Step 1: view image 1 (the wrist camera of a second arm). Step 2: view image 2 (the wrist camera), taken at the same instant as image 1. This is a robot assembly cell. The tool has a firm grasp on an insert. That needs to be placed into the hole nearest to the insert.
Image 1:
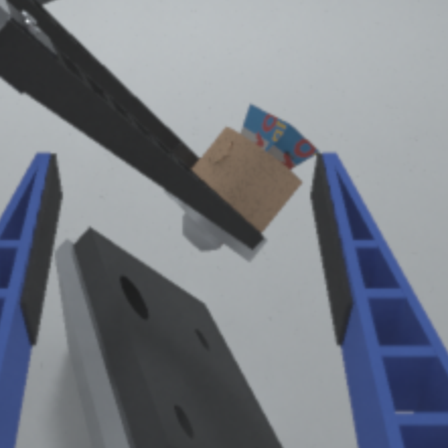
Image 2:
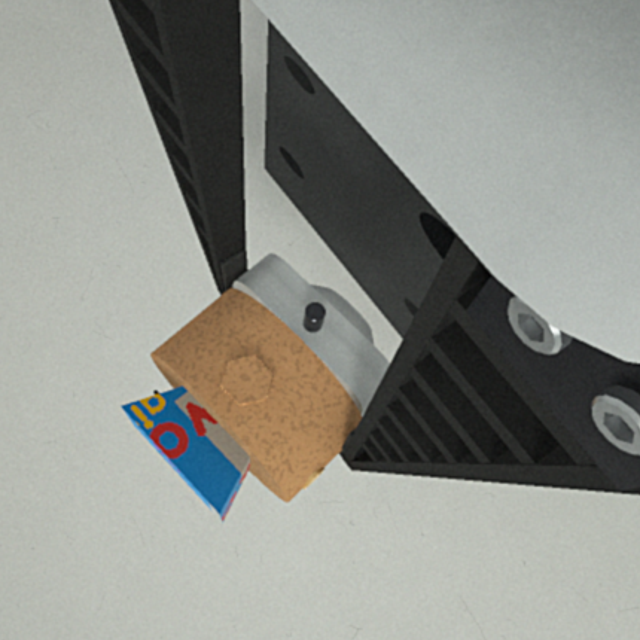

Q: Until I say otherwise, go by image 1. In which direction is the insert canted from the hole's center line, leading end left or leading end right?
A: right
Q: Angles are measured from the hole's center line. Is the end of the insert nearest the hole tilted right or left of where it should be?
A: right
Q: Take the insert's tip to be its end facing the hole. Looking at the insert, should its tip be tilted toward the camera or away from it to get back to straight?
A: away
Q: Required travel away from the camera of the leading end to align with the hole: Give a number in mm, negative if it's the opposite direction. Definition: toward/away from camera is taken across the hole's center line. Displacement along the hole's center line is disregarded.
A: +2.7
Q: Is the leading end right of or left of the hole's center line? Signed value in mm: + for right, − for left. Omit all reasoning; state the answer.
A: +1.7
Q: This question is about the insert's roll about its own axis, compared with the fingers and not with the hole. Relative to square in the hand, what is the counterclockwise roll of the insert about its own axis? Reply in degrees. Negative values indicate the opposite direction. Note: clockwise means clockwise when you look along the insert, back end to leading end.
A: 0
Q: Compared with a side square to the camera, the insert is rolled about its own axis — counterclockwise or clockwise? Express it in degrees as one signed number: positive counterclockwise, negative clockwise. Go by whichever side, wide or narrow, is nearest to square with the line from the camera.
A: +34
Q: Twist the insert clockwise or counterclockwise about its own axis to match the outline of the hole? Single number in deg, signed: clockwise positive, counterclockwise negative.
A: 0
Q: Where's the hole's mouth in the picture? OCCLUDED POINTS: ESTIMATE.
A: (134, 296)
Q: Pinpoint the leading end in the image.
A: (192, 242)
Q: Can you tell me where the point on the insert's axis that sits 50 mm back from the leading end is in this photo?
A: (279, 132)
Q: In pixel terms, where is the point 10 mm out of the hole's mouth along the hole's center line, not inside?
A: (152, 277)
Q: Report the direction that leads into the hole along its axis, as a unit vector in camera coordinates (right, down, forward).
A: [-0.67, 0.73, 0.14]
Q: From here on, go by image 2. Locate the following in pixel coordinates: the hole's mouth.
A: (455, 254)
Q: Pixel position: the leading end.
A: (348, 309)
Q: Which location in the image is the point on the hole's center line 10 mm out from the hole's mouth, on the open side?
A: (423, 275)
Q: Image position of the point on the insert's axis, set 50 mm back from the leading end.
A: (183, 458)
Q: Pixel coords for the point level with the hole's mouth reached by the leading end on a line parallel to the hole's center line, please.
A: (447, 244)
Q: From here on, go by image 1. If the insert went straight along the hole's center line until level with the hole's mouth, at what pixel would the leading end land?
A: (135, 301)
